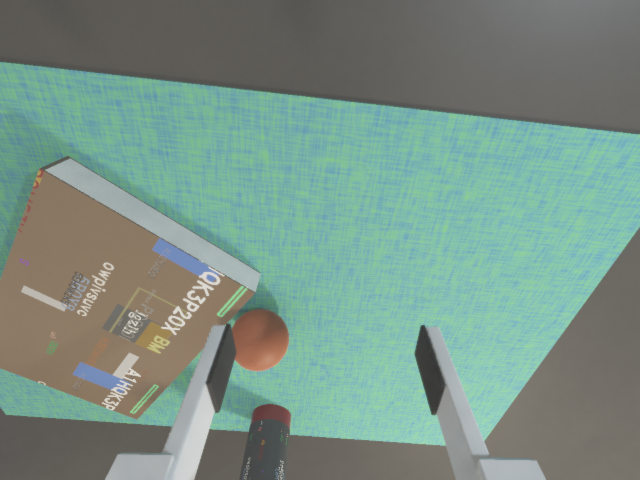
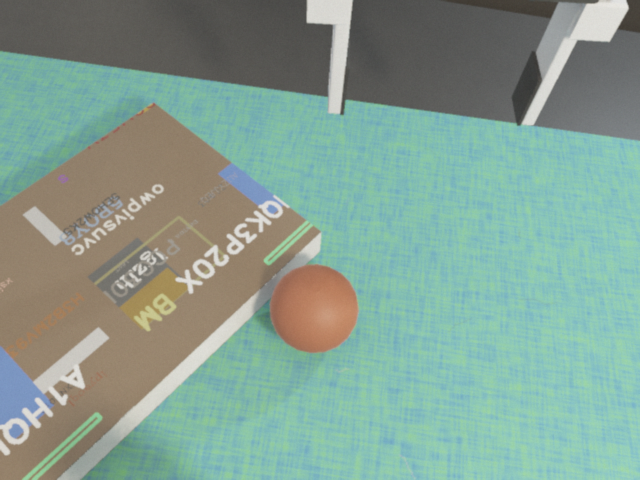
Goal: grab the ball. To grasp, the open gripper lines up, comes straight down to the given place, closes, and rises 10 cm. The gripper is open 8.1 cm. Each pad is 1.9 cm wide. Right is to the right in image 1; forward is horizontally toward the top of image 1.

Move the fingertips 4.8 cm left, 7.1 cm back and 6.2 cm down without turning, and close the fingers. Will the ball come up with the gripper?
Yes

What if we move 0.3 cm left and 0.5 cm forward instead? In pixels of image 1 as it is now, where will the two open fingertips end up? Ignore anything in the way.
(226, 330) and (412, 331)

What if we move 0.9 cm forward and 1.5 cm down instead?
(238, 299) and (412, 300)
